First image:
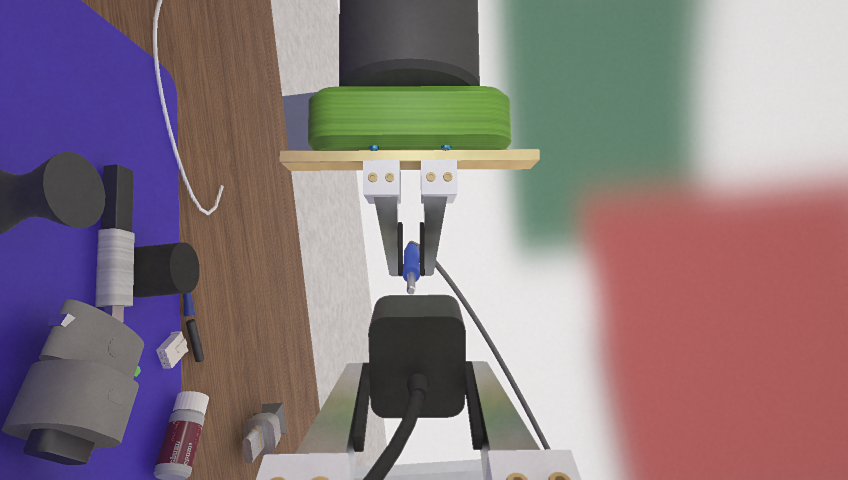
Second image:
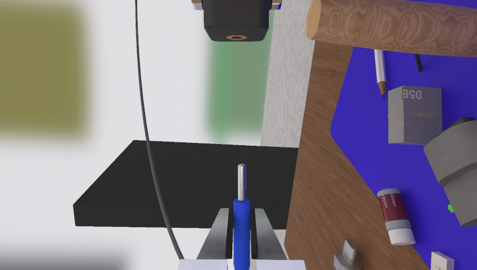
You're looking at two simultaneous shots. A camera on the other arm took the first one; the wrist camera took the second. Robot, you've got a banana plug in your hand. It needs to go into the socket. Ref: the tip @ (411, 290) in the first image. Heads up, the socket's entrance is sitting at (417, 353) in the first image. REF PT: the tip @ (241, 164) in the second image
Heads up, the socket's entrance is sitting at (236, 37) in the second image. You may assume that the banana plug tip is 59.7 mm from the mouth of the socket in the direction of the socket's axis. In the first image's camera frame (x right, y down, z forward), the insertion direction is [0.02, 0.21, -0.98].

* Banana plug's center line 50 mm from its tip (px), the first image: (411, 252)
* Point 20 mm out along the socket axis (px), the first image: (417, 328)
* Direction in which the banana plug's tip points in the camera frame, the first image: [0.02, 0.31, -0.95]
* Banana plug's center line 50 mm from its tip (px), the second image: (241, 264)
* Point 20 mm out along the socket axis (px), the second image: (236, 82)
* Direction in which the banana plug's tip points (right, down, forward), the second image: [0.00, -1.00, -0.05]
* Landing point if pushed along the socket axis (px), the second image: (242, 37)
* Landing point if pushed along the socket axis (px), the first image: (409, 350)
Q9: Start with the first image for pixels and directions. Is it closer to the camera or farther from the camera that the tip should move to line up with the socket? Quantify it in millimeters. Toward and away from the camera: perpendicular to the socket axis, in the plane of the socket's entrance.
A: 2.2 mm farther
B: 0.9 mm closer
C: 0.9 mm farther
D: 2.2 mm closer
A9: C
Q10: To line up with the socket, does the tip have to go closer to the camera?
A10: No
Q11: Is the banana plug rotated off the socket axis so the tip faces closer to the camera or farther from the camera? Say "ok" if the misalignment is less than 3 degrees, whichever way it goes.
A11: Farther
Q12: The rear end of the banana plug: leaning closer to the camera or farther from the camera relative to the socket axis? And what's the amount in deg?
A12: Closer, 6 degrees
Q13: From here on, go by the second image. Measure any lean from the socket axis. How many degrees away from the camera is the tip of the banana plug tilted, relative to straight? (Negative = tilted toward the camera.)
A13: 6°
